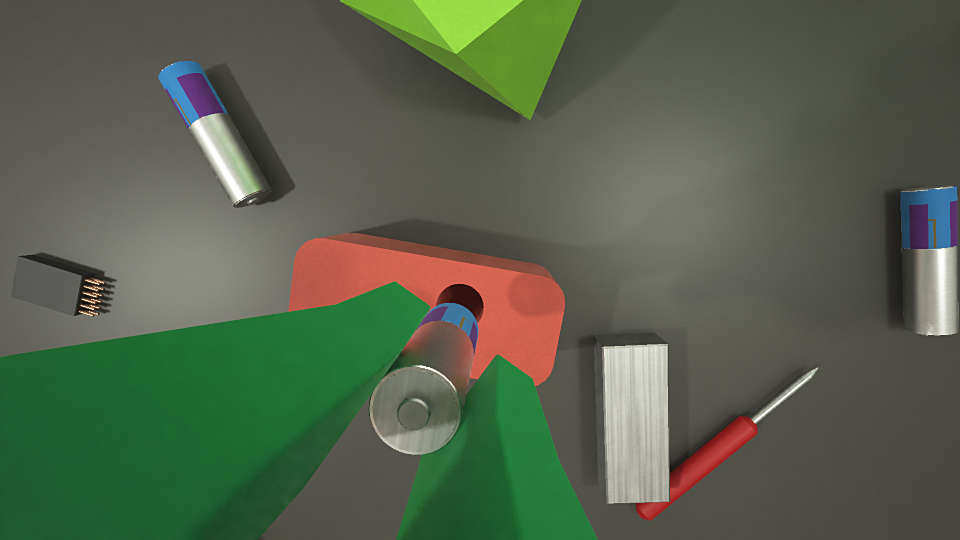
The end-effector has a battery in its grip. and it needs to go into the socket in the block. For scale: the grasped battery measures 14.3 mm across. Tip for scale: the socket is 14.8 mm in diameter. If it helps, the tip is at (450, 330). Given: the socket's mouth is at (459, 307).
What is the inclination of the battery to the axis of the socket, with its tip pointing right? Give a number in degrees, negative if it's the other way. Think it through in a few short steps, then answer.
Tip at (450, 330)
50 mm back along its center line: (414, 411)
If it were straight, that would be at (416, 413)
The difference has a component of 2.0 px left
At about 6.6 px/mm, that's 2.0 / 6.6 = 0.3 mm
Its tail end leans asin(0.3 / 50) = 0° that way
Final answer: 0
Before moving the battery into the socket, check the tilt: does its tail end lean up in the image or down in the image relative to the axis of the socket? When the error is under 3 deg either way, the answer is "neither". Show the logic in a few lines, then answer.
Tip at (450, 330)
50 mm back along its center line: (414, 411)
If it were straight, that would be at (416, 413)
The difference has a component of 1.3 px up in the image
At about 6.34 px/mm, that's 1.3 / 6.34 = 0.2 mm
Its tail end leans asin(0.2 / 50) = 0° that way
Final answer: neither
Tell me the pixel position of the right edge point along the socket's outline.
(483, 307)
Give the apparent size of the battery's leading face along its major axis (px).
57 px
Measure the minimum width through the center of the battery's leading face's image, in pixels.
55 px
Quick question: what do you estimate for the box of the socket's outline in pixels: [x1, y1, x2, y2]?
[436, 283, 483, 330]
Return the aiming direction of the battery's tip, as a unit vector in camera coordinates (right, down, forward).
[0.05, -0.12, 0.99]
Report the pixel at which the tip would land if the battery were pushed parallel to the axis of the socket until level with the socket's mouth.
(459, 307)
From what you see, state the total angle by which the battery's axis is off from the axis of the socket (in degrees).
0 deg
